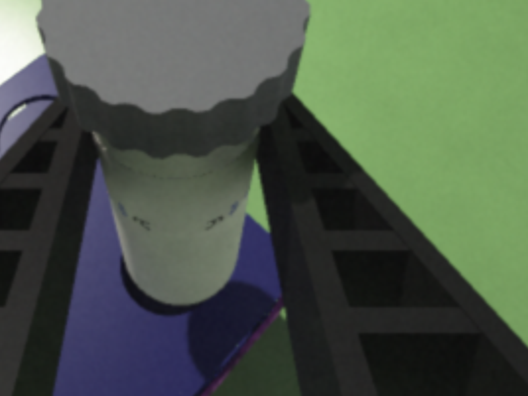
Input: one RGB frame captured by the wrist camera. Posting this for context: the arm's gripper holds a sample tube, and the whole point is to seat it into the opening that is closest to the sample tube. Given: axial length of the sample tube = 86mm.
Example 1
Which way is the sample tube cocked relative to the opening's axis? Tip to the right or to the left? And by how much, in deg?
1° right
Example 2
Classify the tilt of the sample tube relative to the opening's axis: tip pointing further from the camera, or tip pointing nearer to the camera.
nearer
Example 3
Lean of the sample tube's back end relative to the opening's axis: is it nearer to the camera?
no
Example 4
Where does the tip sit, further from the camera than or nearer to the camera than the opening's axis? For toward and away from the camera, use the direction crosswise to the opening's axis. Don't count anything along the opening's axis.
nearer
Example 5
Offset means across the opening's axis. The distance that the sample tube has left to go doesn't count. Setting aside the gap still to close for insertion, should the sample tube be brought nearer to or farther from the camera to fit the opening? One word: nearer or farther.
farther
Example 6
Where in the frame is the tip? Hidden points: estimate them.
(180, 247)
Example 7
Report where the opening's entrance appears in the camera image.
(169, 263)
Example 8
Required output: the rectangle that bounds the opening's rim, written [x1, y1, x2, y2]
[120, 215, 219, 315]
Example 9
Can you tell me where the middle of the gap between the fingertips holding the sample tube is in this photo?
(176, 115)
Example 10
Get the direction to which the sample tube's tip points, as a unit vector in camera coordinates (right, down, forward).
[0.02, 0.60, 0.80]
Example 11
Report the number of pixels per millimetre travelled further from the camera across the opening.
3.6
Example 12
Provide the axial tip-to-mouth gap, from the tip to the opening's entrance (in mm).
25.9
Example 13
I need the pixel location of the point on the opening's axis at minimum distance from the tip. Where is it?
(168, 233)
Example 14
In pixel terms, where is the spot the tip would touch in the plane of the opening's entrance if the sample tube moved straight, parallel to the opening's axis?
(180, 275)
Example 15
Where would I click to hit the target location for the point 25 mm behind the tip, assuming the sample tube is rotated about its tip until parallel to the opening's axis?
(181, 210)
